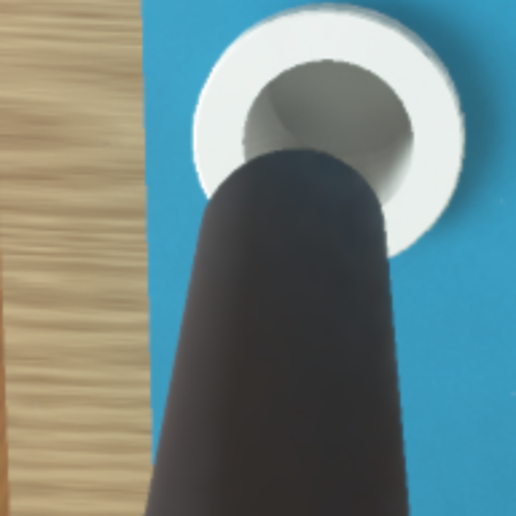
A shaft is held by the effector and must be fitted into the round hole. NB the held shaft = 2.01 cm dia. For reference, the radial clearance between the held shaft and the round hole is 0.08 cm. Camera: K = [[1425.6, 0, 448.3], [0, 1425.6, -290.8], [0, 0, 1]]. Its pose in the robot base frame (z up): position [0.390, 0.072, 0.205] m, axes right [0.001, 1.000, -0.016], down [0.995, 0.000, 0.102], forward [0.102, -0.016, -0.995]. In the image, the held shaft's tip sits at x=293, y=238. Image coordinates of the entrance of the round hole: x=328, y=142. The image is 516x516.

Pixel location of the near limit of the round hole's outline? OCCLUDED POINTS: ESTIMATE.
x=348, y=62

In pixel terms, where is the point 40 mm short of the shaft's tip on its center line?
x=280, y=477

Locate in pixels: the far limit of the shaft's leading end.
x=271, y=324

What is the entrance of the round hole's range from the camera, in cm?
18.8 cm

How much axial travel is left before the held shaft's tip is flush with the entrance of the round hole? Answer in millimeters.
26.6 mm

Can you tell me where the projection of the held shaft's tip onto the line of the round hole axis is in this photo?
x=303, y=243

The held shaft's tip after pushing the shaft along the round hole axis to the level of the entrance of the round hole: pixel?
x=319, y=138

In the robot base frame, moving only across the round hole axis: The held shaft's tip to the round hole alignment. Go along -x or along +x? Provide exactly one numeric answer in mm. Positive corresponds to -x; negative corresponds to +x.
-0.5

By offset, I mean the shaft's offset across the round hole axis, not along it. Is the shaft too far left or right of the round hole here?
left

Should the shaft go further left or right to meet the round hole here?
right

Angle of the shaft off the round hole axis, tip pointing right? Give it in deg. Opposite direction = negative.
-6

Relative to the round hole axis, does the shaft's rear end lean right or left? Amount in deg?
Right, 6°

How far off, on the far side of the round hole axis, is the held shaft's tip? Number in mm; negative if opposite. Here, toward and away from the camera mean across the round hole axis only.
-0.2

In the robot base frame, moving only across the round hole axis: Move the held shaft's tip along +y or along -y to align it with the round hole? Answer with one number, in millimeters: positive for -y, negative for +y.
-1.1

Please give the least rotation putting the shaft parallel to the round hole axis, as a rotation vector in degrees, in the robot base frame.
[6, 0, 0]

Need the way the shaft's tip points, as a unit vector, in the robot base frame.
[-0.01, -0.10, -1.00]

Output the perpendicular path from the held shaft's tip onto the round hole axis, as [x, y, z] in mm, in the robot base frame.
[0.5, 1.1, 0.0]
